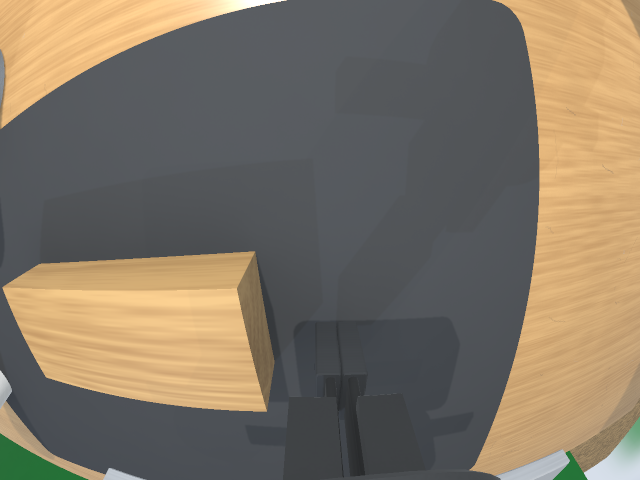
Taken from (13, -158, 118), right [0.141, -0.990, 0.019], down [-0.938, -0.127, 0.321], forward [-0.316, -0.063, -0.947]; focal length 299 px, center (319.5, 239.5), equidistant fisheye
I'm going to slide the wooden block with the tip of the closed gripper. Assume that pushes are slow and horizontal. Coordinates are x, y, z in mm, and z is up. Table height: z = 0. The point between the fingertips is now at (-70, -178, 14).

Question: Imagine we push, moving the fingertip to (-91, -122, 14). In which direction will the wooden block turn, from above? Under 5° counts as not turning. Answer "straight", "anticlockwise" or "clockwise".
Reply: clockwise

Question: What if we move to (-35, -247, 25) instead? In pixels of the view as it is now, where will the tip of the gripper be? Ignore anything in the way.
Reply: (506, 302)

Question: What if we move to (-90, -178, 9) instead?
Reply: (327, 371)
